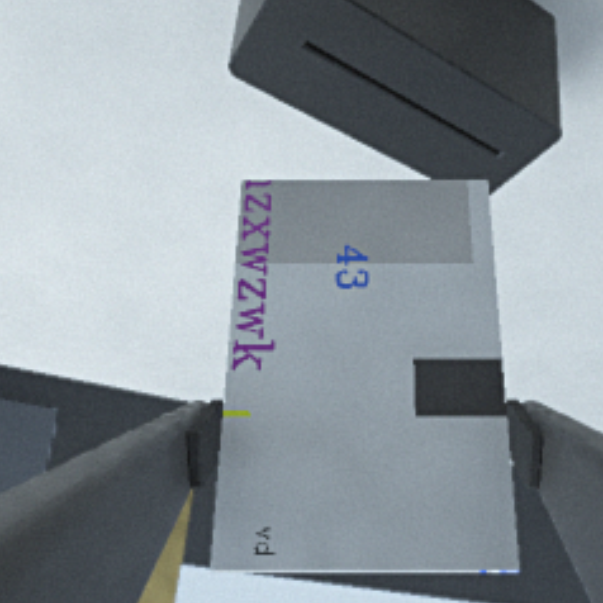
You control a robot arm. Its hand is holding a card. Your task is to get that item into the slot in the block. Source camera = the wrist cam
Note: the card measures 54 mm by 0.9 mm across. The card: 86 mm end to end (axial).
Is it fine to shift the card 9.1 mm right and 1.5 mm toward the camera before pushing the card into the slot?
No. Tilt the card's tail end 3° left, pivoting on its tip. Twist it 33° clockwise, as seen from its tail end. Then make that move, and slide it straight in.
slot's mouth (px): (410, 104)
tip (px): (364, 180)
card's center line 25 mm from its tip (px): (364, 276)
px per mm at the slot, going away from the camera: 3.4
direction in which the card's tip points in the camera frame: [0.00, -0.92, 0.39]
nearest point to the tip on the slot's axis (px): (406, 178)
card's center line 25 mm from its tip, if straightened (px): (357, 276)
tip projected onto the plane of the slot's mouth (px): (370, 107)
